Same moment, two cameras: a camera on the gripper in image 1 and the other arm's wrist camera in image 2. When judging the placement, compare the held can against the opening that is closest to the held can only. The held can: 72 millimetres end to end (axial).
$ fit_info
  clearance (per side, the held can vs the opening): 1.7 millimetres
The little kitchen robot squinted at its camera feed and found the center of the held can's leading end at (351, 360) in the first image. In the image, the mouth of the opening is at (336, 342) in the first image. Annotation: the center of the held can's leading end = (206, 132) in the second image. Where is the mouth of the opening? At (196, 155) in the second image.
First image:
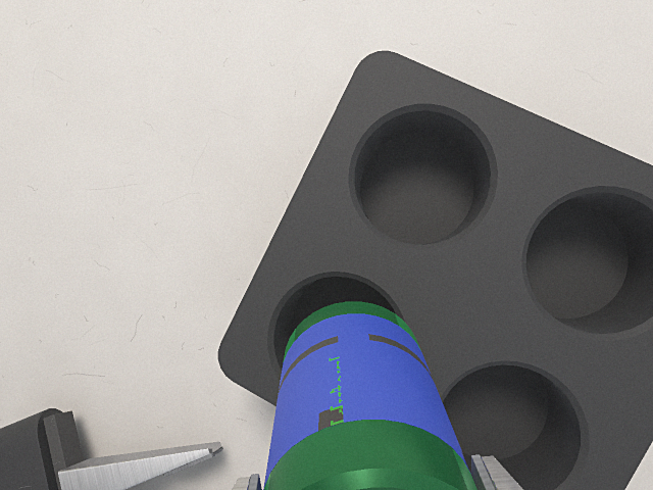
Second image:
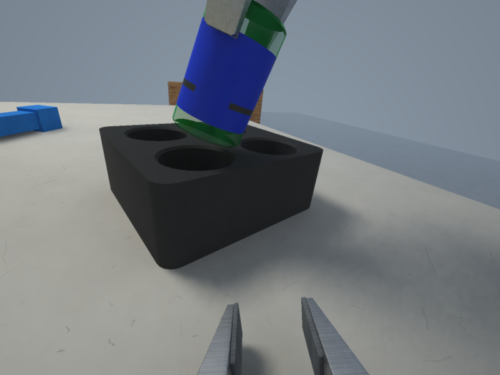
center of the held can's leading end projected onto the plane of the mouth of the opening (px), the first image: (355, 350)
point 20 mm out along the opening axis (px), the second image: (196, 125)
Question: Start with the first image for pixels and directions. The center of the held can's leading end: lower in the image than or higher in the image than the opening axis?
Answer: lower
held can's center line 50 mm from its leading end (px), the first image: (365, 481)
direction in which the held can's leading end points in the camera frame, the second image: [-0.42, 0.83, 0.38]
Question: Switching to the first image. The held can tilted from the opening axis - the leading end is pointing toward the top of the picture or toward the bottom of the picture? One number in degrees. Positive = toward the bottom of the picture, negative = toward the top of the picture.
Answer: -17
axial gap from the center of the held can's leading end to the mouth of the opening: 14.8 mm
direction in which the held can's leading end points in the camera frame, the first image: [-0.01, -0.30, 0.95]
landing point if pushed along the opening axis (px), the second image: (205, 154)
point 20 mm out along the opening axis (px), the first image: (329, 356)
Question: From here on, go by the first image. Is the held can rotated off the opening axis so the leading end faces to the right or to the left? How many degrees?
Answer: left, 8°
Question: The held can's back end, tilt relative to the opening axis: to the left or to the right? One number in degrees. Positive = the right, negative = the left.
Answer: 8
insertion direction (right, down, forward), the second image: [-0.09, 0.90, 0.43]
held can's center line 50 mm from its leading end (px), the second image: (235, 53)
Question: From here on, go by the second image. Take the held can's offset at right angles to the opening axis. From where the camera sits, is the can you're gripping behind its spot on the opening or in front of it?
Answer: Behind
